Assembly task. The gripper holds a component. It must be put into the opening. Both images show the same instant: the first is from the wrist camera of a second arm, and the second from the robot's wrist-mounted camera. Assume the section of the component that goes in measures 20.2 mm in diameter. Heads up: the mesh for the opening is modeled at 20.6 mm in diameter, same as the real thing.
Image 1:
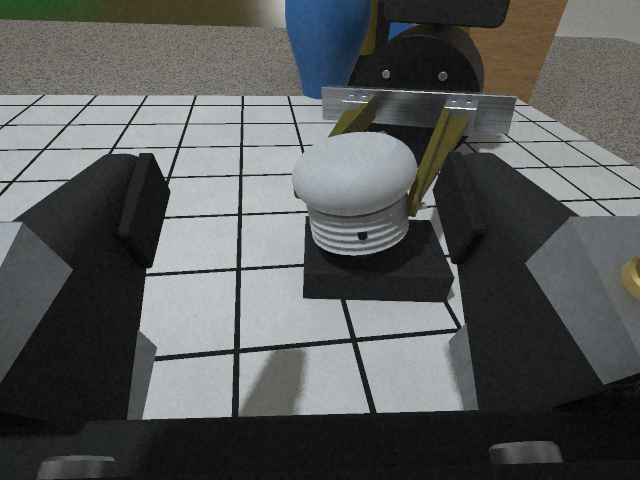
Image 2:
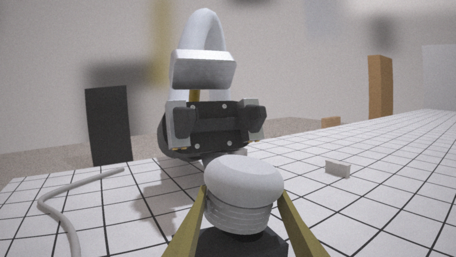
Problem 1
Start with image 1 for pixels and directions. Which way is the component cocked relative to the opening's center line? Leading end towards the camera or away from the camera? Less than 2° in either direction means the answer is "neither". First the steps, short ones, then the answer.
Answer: Leading end at (361, 245)
30 mm back along its center line: (354, 181)
If it were straight, that would be at (371, 183)
The difference has a component of 2.1 px away from the camera
At about 1.28 px/mm, that's 2.1 / 1.28 = 1.6 mm
Its upper end leans asin(1.6 / 30) = 3° that way, so its leading end points towards the camera
=> towards
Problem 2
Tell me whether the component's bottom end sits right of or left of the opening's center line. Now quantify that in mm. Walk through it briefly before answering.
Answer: Leading end at (361, 245), opening at (343, 243)
Gap along the axis ≈ 3.2 mm
Pushed straight in, it lands at (360, 250)
Its miss has a component of 18.3 px right
Scale that way ≈ 2.3 px/mm
Offset = 18.3 / 2.3 = 8.0 mm
=> right, 8.0 mm
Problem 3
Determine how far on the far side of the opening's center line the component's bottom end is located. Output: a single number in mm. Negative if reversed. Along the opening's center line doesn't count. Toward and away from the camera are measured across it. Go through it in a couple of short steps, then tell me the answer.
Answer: Image 1: leading end at (361, 245), opening at (343, 243)
Image 2: leading end at (233, 228), opening at (246, 233)
Let g be the gap along the axis, d the offset away from image 1's camera, and s the offset to the right in image 1
s ≈ 8.0 mm
In image 1 it looks 0.4 mm out along the axis: 0.78 g + 0.62 d - 0.02 s = 0.4
In image 2 it looks 3.1 mm out along the axis: 0.83 g - 0.53 d - 0.15 s = 3.1
Solving: g = 3.2 mm, d = -3.1 mm
=> -3.1
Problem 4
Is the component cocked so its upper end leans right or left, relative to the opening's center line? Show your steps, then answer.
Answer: Leading end at (361, 245)
30 mm back along its center line: (354, 181)
If it were straight, that would be at (371, 183)
The difference has a component of 17.2 px left
At about 2.63 px/mm, that's 17.2 / 2.63 = 6.5 mm
Its upper end leans asin(6.5 / 30) = 13° that way, so its leading end points right
=> left
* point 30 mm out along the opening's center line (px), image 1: (350, 184)
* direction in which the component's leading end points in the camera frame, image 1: [0.16, 0.83, 0.53]
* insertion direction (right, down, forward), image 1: [-0.05, 0.79, 0.61]
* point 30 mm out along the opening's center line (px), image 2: (246, 190)
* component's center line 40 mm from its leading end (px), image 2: (246, 169)
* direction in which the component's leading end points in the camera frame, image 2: [-0.18, 0.97, 0.17]
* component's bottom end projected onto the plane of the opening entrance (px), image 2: (233, 232)
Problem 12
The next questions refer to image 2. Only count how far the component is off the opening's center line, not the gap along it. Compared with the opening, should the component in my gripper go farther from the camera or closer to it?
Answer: It should go closer to the camera.
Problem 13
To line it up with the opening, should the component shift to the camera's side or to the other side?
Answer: the camera's side
